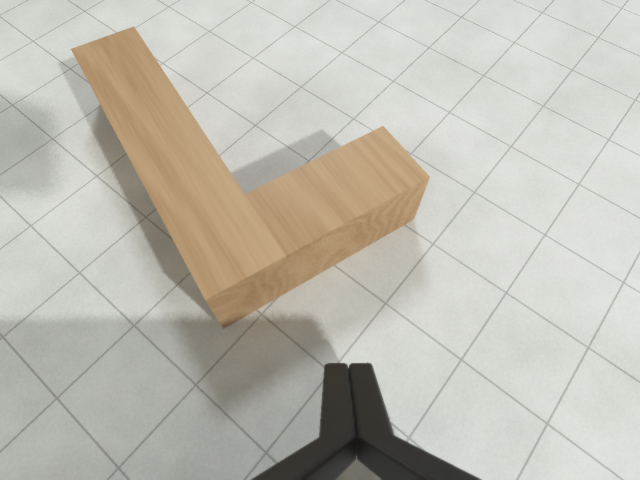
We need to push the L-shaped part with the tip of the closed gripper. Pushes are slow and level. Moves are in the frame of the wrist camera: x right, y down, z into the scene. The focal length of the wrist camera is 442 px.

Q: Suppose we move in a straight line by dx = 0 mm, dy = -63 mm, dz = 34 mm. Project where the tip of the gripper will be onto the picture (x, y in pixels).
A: (342, 187)

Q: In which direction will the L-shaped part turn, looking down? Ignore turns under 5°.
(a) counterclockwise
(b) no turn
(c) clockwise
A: a

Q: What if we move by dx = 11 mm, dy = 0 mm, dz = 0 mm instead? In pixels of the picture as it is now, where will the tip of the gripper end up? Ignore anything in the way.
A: (383, 375)

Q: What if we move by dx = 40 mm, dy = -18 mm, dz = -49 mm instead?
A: (559, 360)

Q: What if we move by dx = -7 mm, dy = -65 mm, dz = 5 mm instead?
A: (325, 169)

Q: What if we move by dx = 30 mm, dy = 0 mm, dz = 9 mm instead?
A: (437, 366)

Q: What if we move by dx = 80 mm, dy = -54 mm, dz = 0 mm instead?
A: (603, 203)
